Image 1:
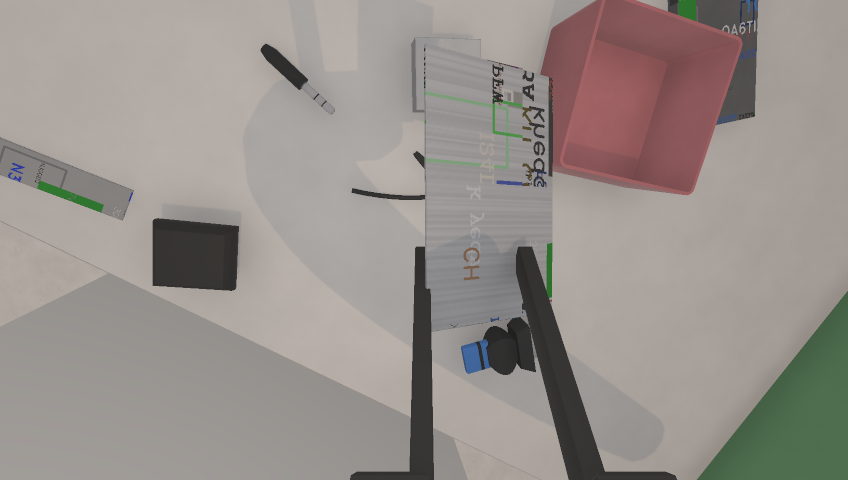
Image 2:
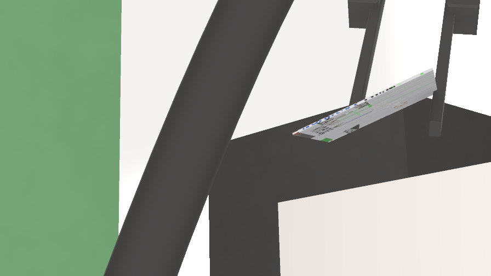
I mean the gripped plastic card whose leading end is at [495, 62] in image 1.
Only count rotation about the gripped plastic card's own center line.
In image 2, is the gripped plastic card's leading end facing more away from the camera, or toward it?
toward

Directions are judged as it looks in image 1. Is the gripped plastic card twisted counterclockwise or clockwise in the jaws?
clockwise
